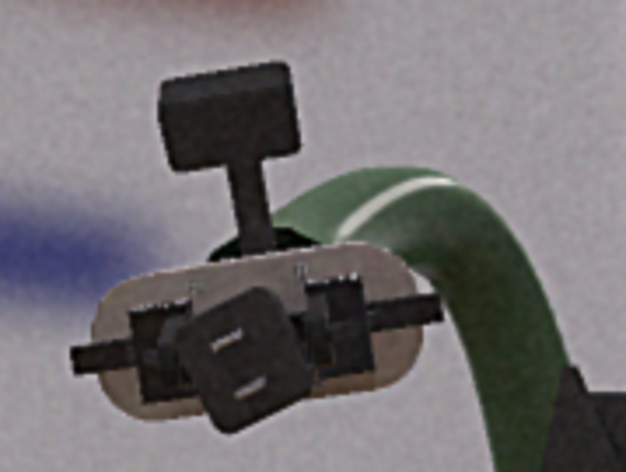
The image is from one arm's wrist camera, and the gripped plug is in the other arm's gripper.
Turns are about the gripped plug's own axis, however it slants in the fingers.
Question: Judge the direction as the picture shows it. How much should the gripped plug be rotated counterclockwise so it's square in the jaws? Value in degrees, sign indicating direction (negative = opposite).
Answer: -18

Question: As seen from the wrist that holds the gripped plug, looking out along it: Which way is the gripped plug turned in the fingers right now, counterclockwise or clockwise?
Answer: clockwise

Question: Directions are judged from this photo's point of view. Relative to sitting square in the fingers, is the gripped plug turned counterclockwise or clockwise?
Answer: counterclockwise
